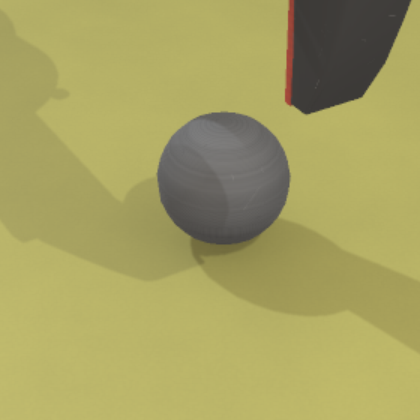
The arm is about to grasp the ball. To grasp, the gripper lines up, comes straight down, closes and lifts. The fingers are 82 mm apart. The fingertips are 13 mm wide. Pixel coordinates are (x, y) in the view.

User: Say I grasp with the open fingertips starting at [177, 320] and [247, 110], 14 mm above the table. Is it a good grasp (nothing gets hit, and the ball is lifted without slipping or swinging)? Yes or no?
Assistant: Yes
